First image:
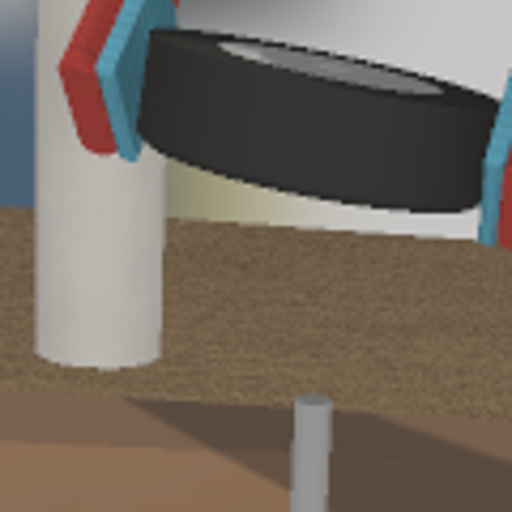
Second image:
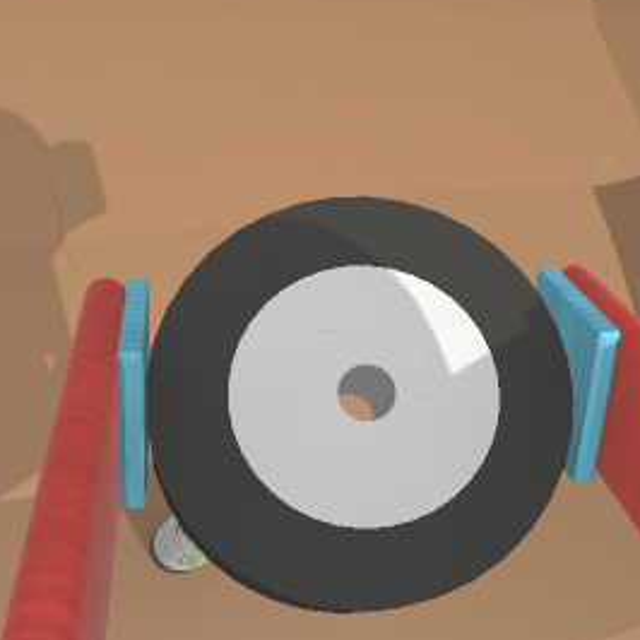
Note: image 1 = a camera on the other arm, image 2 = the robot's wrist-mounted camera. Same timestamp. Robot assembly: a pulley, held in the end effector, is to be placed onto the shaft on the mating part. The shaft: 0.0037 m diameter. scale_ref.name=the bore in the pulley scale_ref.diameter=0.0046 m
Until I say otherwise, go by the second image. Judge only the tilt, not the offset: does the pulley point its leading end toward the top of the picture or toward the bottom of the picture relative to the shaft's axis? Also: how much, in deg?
0 degrees
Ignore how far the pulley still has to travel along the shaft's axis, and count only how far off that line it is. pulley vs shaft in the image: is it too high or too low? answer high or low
high
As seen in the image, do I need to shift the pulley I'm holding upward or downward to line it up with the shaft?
downward
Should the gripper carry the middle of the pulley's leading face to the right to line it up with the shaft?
No
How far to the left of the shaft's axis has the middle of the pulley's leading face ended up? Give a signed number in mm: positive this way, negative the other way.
-0.8
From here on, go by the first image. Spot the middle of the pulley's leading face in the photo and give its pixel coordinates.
(314, 169)
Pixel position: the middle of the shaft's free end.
(313, 399)
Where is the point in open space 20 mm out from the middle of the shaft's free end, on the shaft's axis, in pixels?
(323, 201)
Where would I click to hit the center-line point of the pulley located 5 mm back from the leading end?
(323, 117)
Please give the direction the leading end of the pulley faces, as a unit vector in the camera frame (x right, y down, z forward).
[-0.21, 0.93, 0.29]
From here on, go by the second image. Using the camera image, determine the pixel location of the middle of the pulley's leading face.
(347, 419)
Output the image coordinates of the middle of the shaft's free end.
(278, 475)
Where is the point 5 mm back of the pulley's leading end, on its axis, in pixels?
(356, 406)
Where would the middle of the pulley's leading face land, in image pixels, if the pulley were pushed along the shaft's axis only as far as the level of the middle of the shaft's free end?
(285, 466)
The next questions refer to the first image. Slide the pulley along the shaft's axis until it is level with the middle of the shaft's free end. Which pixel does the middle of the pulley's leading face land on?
(303, 401)
